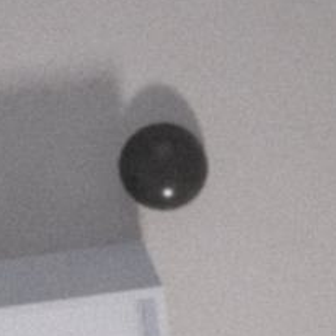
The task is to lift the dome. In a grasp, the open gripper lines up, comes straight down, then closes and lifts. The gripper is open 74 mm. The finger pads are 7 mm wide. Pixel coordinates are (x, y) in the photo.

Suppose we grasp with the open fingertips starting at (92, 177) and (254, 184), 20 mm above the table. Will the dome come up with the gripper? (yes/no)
no
